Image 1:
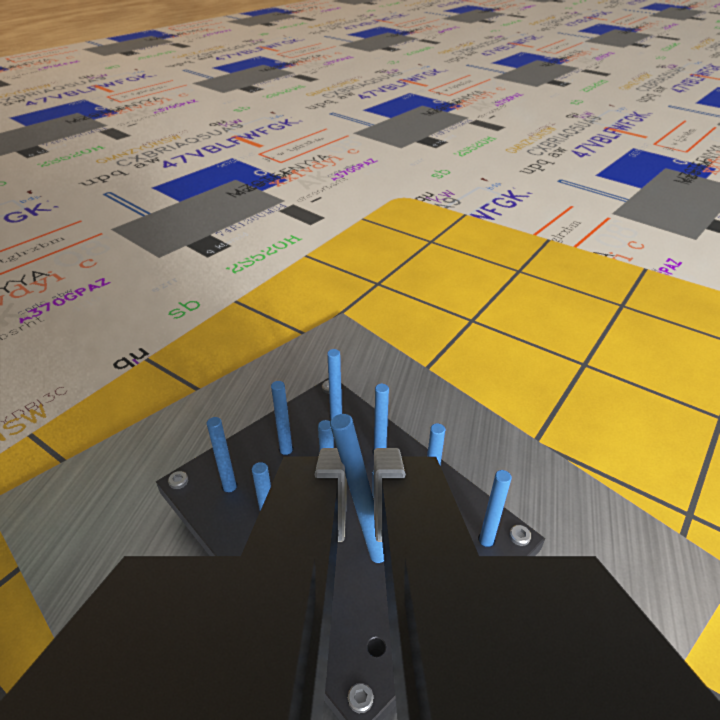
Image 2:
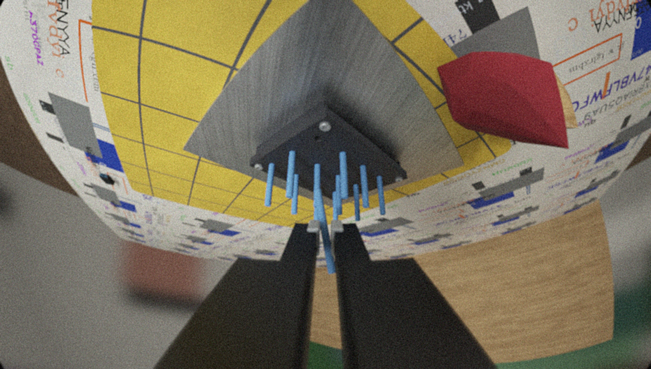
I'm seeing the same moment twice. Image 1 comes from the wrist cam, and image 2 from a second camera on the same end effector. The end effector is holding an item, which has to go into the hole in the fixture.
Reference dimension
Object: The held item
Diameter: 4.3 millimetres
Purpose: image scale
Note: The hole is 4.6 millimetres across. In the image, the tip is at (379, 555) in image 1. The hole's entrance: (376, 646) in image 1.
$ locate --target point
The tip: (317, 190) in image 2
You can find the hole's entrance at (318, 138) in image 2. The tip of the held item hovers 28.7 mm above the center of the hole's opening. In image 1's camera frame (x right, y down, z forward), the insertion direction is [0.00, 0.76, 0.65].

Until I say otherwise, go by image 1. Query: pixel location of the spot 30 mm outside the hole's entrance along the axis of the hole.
(378, 589)
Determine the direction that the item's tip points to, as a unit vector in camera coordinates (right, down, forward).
[0.18, 0.76, 0.63]
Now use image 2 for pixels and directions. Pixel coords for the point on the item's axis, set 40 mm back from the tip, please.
(330, 261)
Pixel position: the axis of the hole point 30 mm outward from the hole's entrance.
(317, 185)
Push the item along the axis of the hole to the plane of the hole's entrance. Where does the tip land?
(318, 147)
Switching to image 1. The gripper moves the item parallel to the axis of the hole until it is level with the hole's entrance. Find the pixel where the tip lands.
(376, 611)
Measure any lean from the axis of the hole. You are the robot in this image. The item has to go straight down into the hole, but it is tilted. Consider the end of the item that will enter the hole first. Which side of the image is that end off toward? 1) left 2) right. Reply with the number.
2
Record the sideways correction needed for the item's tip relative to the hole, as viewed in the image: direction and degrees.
Left, 10.1°
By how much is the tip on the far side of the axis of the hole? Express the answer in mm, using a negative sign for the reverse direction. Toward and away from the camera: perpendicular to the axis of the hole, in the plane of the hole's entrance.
9
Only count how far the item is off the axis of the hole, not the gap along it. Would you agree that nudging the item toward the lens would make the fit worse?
No
